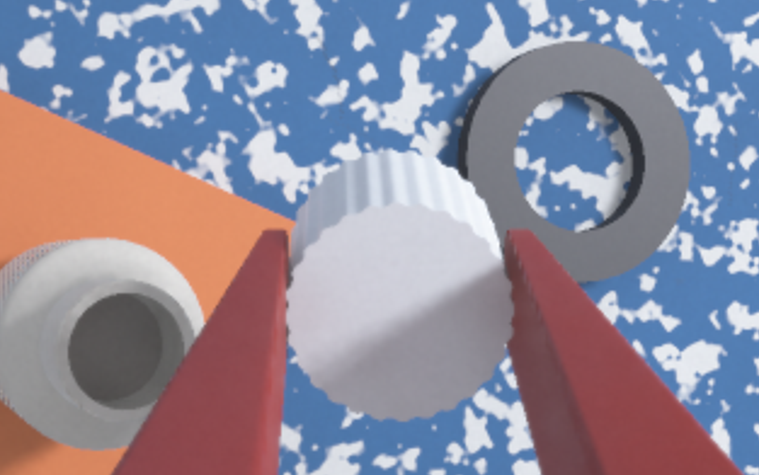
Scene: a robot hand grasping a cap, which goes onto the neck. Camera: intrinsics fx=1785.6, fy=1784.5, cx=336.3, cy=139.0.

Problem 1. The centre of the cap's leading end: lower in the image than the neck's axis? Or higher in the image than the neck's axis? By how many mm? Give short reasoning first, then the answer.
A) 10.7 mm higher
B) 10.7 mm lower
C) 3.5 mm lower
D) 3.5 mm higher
Leading end at [392, 249], neck at [126, 351]
Gap along the axis ≈ 14.8 mm
Pushed straight on, it lands at [352, 250]
Its miss has a component of 99.7 px up in the image
Scale that way ≈ 9.29 px/mm
Offset = 99.7 / 9.29 = 10.7 mm
So: A
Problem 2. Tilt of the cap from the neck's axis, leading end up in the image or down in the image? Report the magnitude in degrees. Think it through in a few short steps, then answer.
Leading end at [392, 249]
20 mm back along its center line: [399, 312]
If it were straight, that would be at [459, 248]
The difference has a component of 64.4 px down in the image
At about 10.97 px/mm, that's 64.4 / 10.97 = 5.9 mm
Its rear end leans asin(5.9 / 20) = 17° that way, so its leading end points up in the image
So: Up, 17 degrees
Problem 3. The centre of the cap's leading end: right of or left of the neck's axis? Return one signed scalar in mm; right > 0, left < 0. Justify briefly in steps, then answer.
Leading end at [392, 249], neck at [126, 351]
Gap along the axis ≈ 14.8 mm
Pushed straight on, it lands at [352, 250]
Its miss has a component of 225.2 px right
Scale that way ≈ 9.04 px/mm
Offset = 225.2 / 9.04 = 24.9 mm
So: 24.9
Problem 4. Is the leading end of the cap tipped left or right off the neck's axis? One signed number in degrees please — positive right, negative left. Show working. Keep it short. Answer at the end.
Leading end at [392, 249]
20 mm back along its center line: [399, 312]
If it were straight, that would be at [459, 248]
The difference has a component of 54.2 px left
At about 10.37 px/mm, that's 54.2 / 10.37 = 5.2 mm
Its rear end leans asin(5.2 / 20) = 15° that way, so its leading end points right
So: 15
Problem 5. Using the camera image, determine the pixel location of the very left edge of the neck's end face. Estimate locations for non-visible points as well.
[55, 352]
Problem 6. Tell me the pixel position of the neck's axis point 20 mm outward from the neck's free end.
[160, 361]
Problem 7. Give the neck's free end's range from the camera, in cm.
19.2 cm
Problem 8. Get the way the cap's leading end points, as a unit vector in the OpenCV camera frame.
[0.00, -0.23, 0.97]
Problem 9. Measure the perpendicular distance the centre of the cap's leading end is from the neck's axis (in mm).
27.1 mm
